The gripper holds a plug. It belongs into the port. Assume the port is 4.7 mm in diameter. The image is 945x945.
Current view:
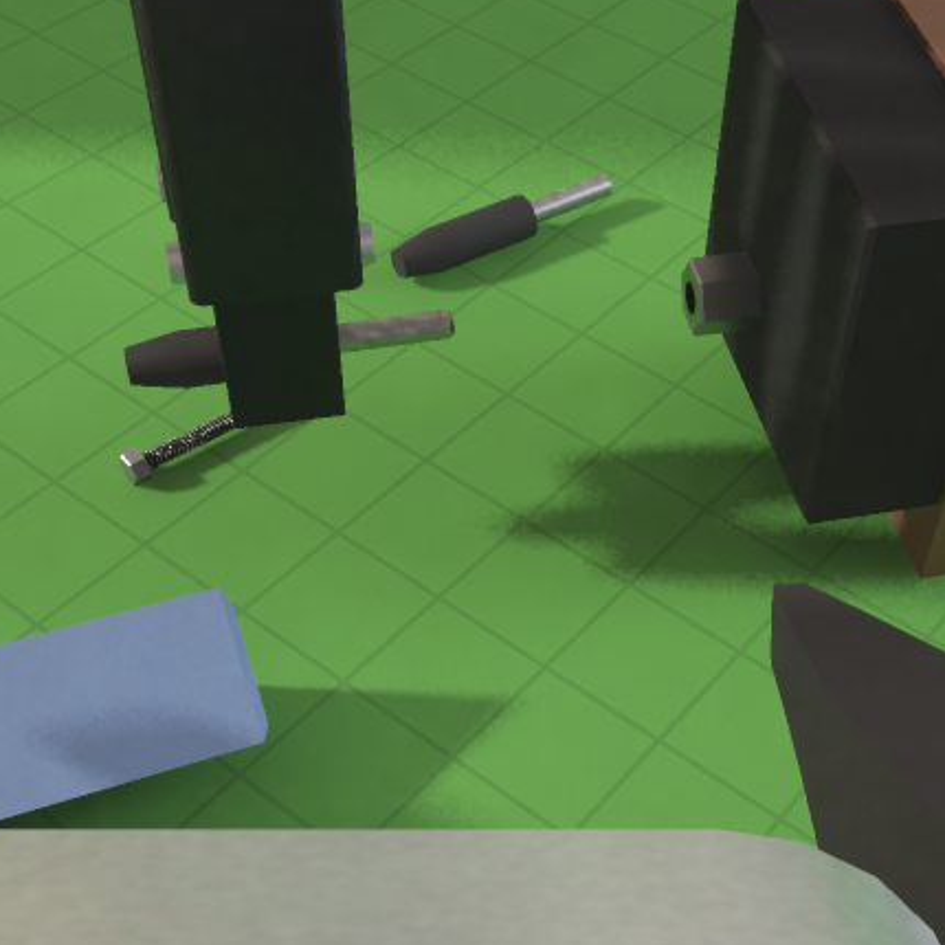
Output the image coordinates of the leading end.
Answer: [452, 323]
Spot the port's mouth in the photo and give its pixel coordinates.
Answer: [690, 297]
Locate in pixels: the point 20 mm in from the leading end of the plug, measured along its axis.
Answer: [307, 342]
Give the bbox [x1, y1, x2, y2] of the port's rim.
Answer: [685, 280, 695, 314]
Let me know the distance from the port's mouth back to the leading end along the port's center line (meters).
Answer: 0.034
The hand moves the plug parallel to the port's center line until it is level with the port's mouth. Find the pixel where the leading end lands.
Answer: [688, 295]
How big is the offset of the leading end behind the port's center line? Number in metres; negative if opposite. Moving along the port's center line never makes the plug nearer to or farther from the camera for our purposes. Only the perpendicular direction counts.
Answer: +0.001
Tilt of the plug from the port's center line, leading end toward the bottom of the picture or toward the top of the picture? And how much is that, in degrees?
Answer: 0.7° up
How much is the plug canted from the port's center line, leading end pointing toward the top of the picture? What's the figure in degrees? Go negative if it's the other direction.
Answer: +0.7
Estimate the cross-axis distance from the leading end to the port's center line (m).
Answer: 0.001
